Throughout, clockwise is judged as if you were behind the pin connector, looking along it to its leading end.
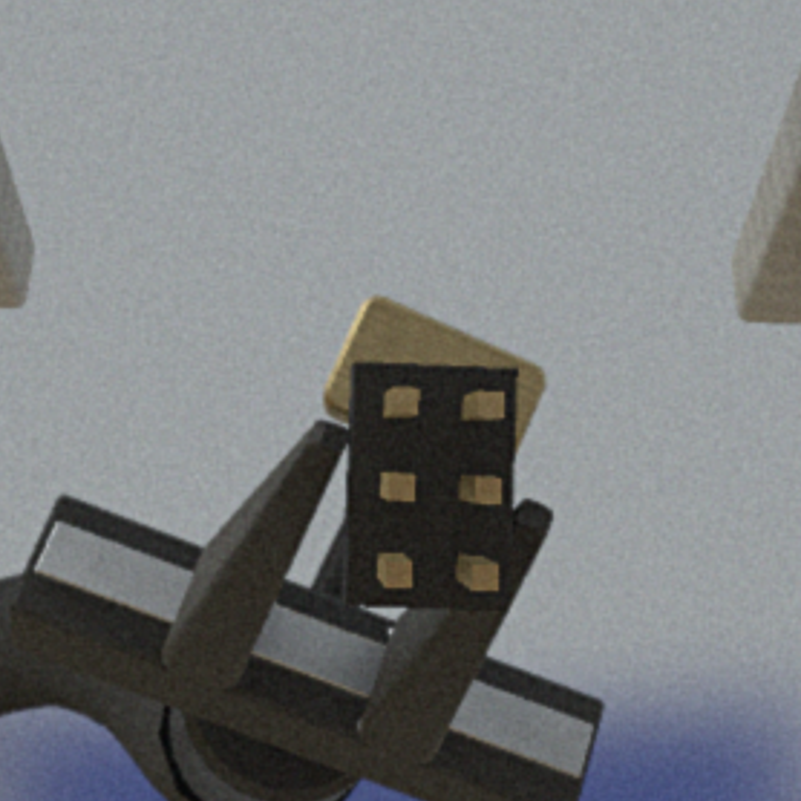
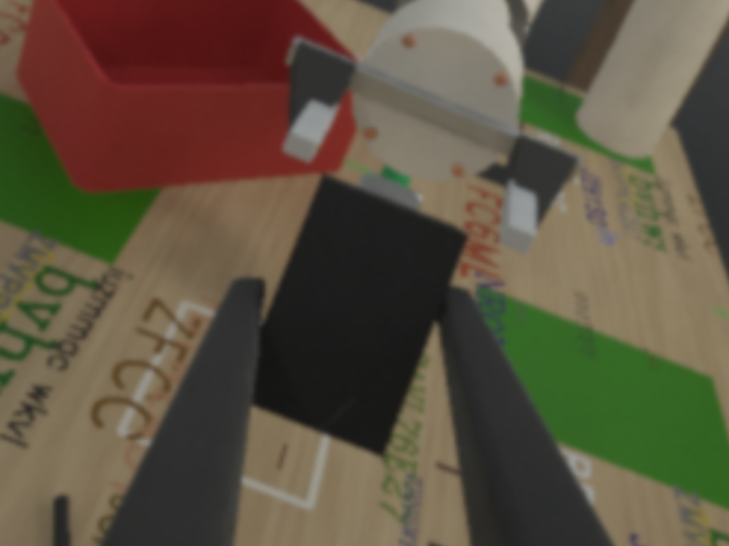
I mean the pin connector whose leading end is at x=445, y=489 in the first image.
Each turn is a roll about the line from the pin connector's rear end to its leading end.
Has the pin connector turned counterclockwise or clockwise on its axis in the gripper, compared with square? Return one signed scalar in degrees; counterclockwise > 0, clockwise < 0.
-19

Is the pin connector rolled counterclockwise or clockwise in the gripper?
Clockwise
